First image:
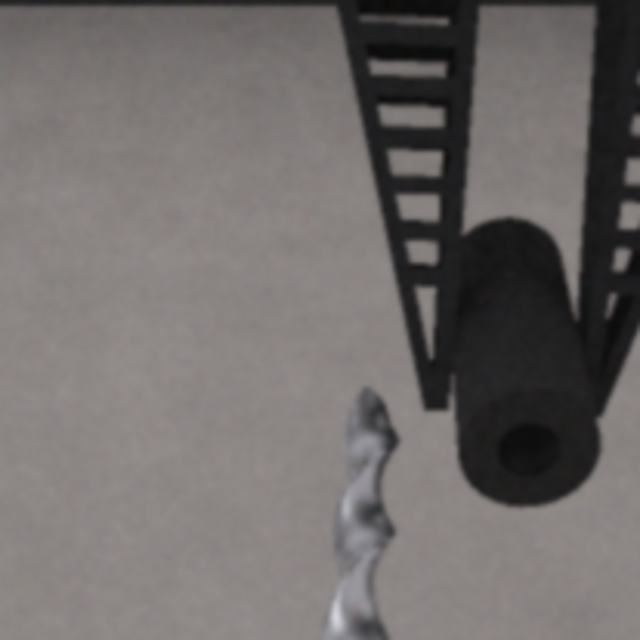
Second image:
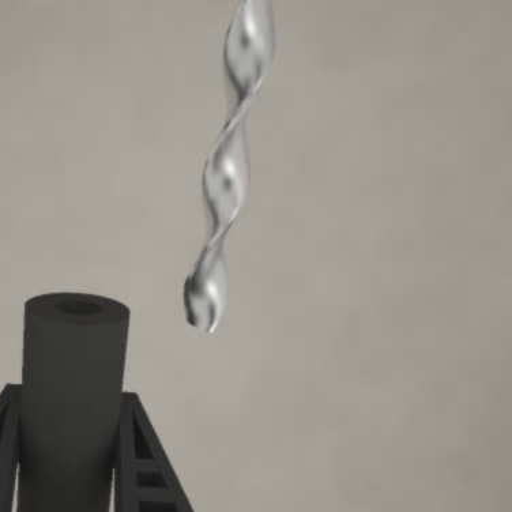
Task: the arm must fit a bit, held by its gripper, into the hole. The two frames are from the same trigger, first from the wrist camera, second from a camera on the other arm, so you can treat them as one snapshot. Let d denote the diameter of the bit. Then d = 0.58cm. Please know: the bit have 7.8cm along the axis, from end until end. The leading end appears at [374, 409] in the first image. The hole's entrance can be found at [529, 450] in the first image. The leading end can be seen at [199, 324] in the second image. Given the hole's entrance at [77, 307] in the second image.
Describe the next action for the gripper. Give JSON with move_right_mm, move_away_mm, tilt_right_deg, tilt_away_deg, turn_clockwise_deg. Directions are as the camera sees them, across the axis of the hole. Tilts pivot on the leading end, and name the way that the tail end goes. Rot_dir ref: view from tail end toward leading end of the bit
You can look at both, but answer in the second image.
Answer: {"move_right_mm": -16.9, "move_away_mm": 2.6, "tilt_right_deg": -2, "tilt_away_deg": -1, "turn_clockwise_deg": 0}
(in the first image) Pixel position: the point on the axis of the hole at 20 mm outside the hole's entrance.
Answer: [546, 573]
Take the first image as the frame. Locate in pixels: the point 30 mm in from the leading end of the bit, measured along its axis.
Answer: [359, 604]
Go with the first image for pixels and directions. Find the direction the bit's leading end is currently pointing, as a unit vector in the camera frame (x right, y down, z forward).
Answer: [0.06, -0.67, 0.74]
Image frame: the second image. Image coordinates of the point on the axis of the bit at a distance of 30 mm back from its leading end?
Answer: [242, 82]
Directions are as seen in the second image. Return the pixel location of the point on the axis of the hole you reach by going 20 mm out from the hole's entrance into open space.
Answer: [88, 160]
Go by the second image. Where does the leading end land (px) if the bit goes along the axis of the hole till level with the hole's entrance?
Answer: [199, 325]
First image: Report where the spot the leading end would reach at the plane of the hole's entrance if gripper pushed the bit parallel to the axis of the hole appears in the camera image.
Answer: [374, 408]
